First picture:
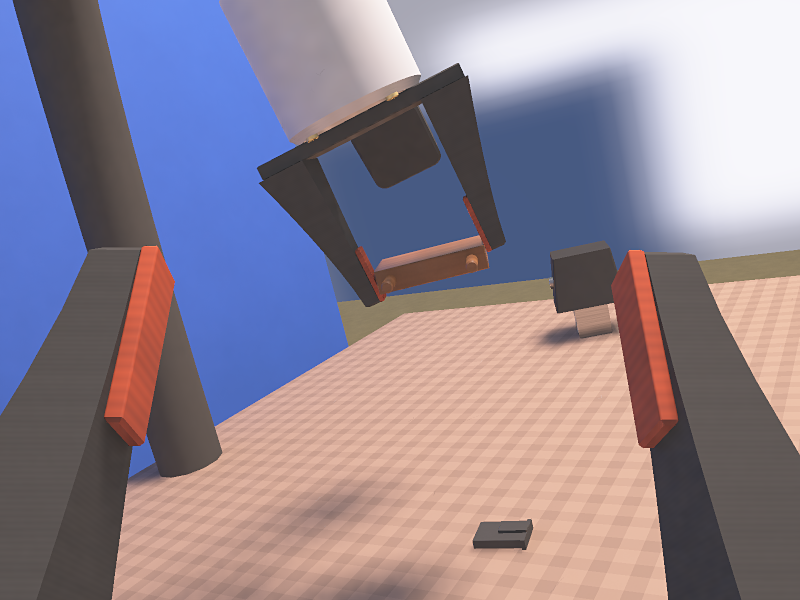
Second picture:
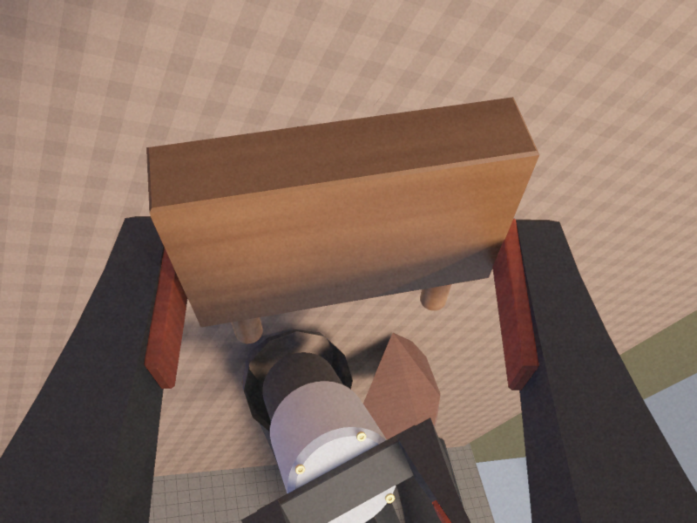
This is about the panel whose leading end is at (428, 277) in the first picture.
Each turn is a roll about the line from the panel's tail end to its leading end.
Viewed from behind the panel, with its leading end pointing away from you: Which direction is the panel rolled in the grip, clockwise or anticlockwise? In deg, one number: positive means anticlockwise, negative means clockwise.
11
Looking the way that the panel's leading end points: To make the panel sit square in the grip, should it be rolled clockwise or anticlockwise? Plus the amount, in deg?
Clockwise, 11°
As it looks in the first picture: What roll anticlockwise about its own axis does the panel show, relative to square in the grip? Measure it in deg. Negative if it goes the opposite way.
-11
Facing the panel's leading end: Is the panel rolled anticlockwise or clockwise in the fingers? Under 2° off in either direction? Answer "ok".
Clockwise
